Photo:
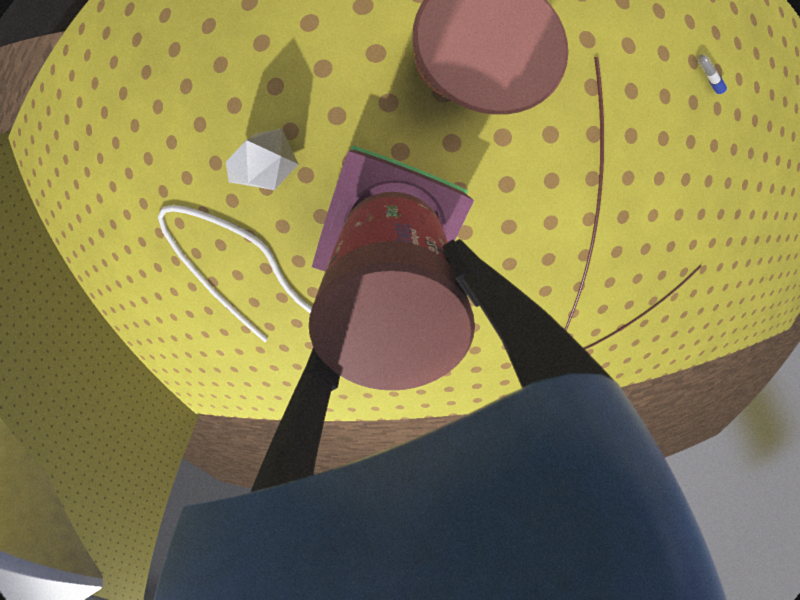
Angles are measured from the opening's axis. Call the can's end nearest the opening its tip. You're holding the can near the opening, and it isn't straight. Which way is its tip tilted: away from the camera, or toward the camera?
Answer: toward
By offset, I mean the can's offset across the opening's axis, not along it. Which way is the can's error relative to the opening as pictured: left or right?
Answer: Left
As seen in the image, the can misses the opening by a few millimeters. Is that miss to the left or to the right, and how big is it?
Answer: To the left, 1.4 mm
